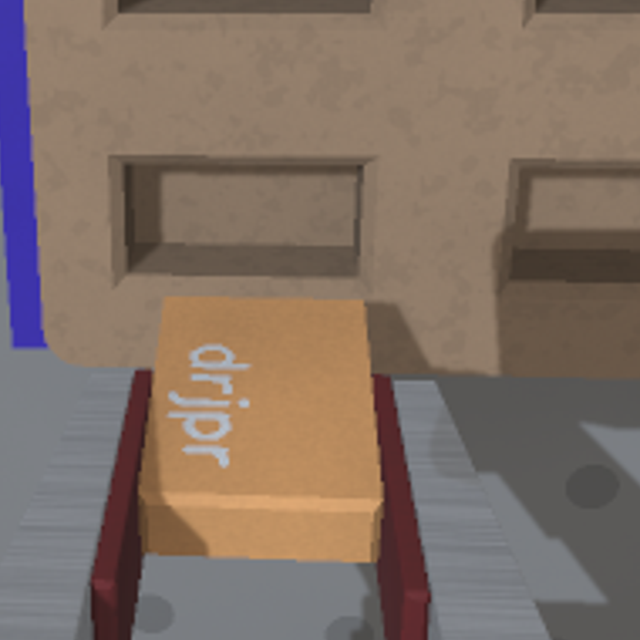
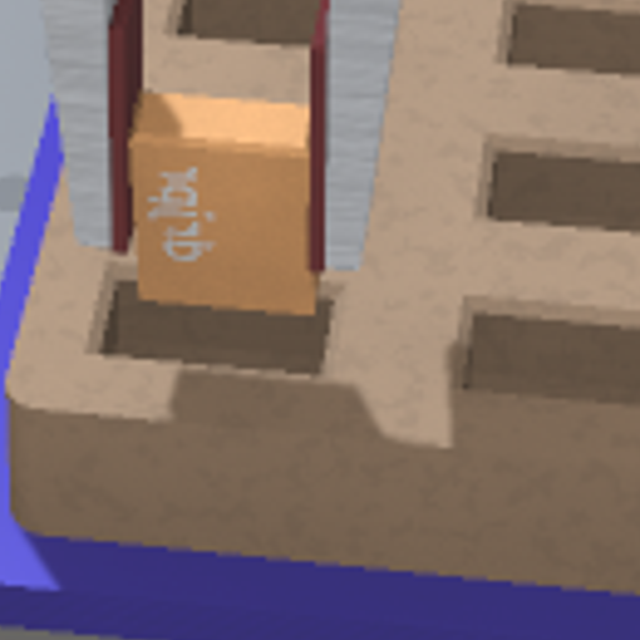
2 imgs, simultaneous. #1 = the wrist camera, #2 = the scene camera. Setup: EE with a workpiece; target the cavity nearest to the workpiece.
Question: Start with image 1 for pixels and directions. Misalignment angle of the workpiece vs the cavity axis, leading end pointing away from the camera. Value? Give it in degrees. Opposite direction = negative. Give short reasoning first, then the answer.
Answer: Leading end at [263, 322]
30 mm back along its center line: [259, 498]
If it were straight, that would be at [261, 455]
The difference has a component of 46.2 px further from the camera
At about 8.43 px/mm, that's 46.2 / 8.43 = 5.5 mm
Its back end leans asin(5.5 / 30) = 11° that way, so its leading end points nearer to the camera
=> -11

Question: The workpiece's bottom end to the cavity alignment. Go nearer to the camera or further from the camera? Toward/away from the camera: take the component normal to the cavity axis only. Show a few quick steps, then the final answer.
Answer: Image 1: leading end at [263, 322], cavity at [241, 226]
Image 2: leading end at [231, 286], cavity at [217, 318]
Let g be the gap along the axis, d the offset away from image 1's camera, and s the offset to the right in image 1
s ≈ 3.1 mm
In image 1 it looks 11.6 mm out along the axis: 0.37 g + 0.93 d - 0.02 s = 11.6
In image 2 it looks 4.3 mm out along the axis: 0.74 g - 0.66 d - 0.11 s = 4.3
Solving: g = 12.9 mm, d = 7.4 mm
=> Nearer

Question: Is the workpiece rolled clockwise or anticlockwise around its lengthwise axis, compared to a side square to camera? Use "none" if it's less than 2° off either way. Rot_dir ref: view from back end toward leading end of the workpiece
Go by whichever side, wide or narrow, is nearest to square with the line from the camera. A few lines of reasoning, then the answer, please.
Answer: Across its leading end, its midline runs from [173, 320] to [354, 324]
Square to the camera, that would run from [173, 320] to [354, 324]
So it's rolled about 0°
=> none

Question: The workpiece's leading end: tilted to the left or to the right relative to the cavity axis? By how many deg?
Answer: 0°

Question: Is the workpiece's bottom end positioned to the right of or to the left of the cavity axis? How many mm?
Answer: Right, 3.1 mm

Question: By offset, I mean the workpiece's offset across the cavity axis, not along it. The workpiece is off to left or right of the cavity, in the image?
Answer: Right
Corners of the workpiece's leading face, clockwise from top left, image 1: [172, 297], [355, 301], [352, 346], [174, 342]
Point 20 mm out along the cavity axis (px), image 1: [237, 291]
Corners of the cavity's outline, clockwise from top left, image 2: [116, 270], [334, 290], [321, 367], [98, 346]
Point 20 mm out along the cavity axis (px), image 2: [217, 208]
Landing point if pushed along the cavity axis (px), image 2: [231, 357]
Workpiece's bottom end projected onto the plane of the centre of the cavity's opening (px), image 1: [263, 279]
